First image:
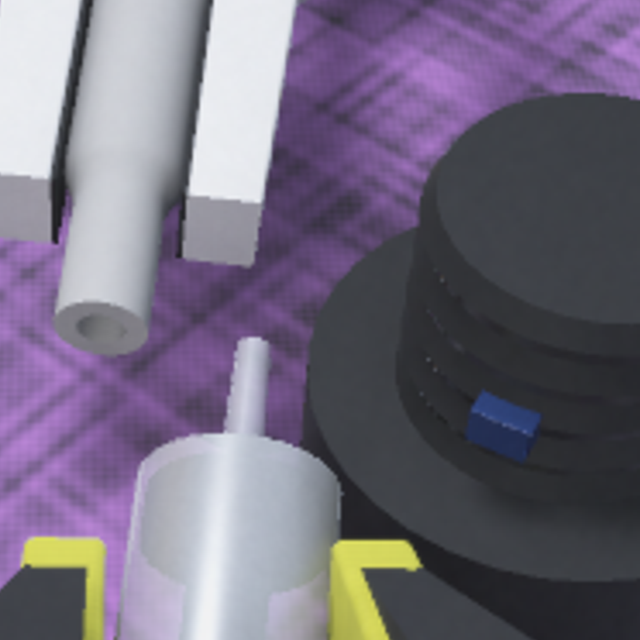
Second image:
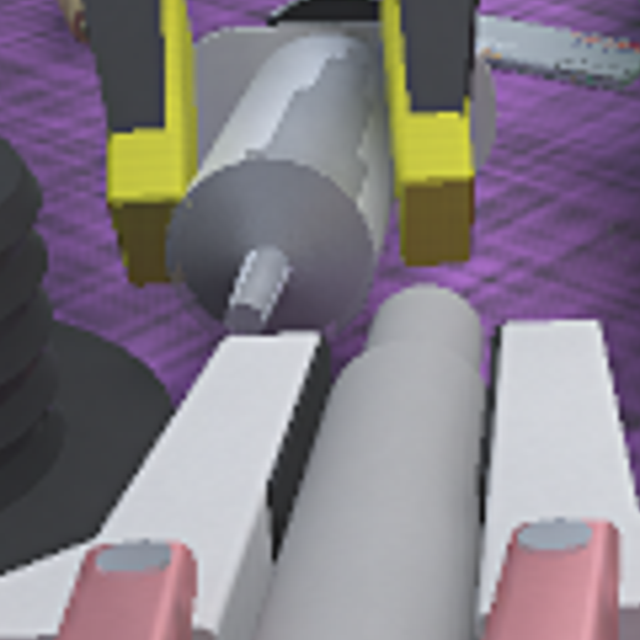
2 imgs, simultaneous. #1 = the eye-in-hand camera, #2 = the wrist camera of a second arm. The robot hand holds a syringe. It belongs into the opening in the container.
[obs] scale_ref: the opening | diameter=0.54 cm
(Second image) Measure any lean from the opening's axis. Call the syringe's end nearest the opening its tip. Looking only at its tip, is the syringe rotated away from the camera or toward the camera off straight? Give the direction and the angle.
Away from the camera, 2°
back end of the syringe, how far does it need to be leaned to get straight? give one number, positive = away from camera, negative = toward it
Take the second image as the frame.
+2°
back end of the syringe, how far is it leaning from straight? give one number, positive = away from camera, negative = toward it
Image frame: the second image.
-2°
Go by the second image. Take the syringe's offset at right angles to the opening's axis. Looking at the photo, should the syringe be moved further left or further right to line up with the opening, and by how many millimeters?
Further right, 16.5 mm
